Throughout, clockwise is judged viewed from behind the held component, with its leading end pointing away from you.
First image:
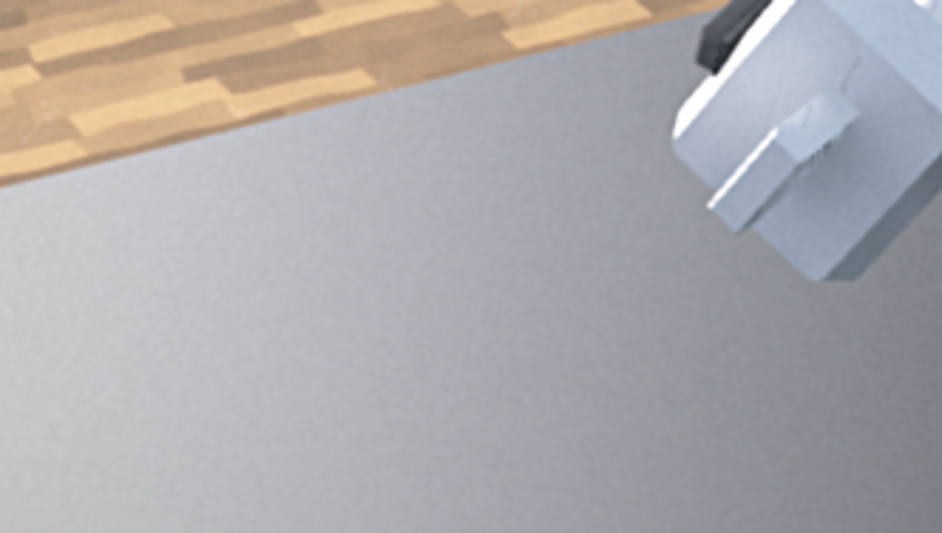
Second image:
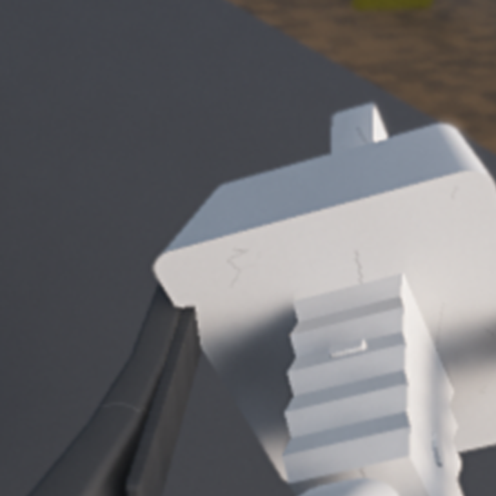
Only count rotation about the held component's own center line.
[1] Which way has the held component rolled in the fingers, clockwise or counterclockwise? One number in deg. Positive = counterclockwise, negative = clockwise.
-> 19
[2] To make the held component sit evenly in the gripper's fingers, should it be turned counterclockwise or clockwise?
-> Clockwise
